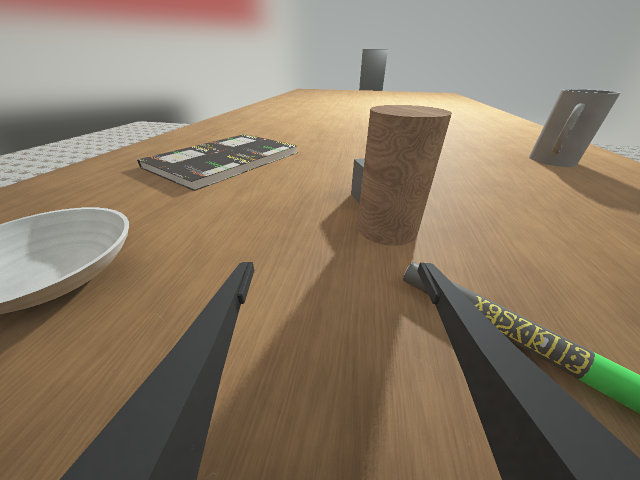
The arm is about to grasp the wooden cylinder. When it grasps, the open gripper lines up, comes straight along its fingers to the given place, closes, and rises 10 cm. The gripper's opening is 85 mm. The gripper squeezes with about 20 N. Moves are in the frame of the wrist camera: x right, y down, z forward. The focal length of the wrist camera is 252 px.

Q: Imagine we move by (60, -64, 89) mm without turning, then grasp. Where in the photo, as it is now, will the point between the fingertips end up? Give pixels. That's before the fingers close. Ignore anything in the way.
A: (398, 181)

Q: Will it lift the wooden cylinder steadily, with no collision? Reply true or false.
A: true

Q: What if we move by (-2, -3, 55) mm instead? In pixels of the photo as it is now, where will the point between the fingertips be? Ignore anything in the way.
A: (329, 254)

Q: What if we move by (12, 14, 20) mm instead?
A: (354, 285)
